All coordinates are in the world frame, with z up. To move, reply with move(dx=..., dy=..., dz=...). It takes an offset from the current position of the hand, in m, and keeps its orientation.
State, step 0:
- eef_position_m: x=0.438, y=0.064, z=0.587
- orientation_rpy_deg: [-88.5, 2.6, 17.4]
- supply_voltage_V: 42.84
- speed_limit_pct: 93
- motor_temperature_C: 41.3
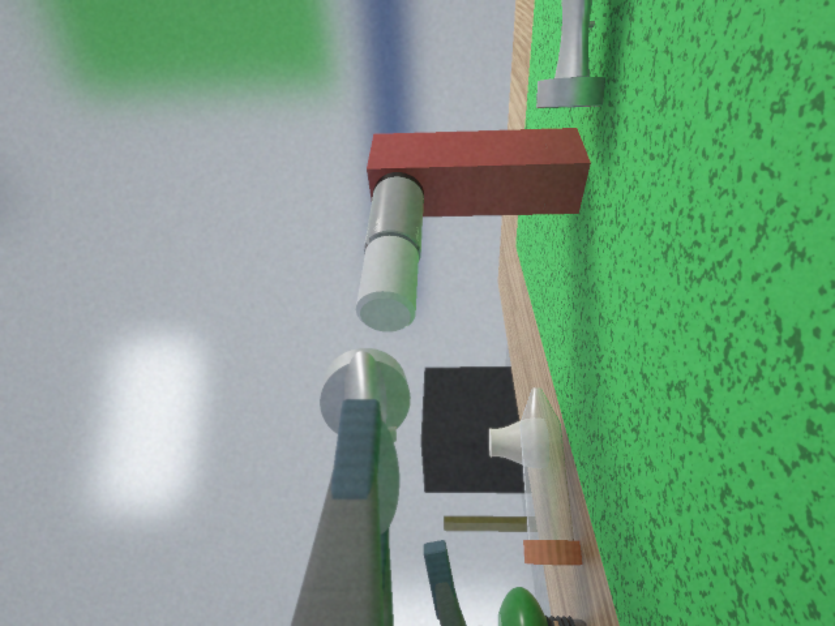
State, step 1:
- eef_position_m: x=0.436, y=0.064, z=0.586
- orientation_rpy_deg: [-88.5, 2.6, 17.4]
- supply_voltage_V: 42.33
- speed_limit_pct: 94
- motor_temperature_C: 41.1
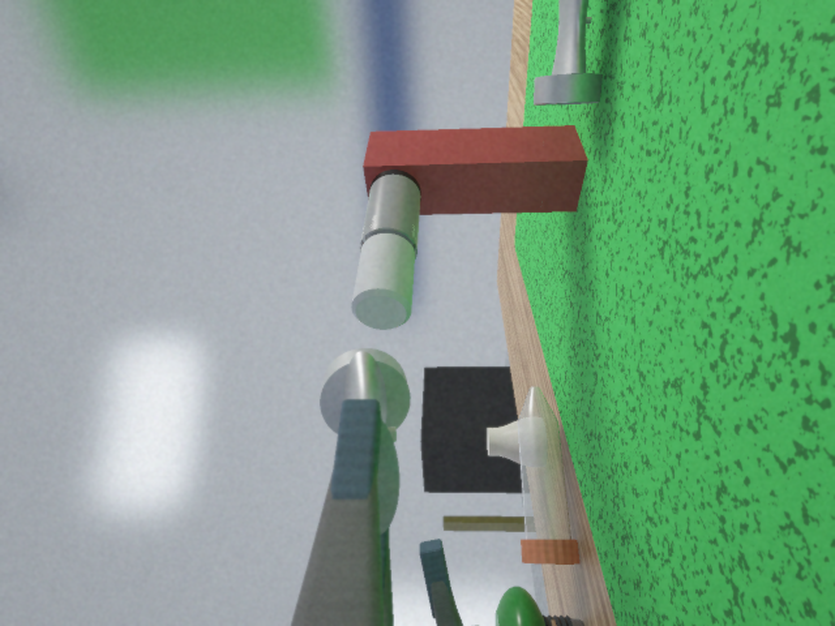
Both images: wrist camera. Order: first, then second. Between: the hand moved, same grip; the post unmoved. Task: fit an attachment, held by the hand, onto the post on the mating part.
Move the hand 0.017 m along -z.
move(dx=0.000, dy=0.000, dz=-0.017)
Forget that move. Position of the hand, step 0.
x=0.438, y=0.064, z=0.587
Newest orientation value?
[-88.5, 2.6, 17.4]
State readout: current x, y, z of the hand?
x=0.436, y=0.064, z=0.586
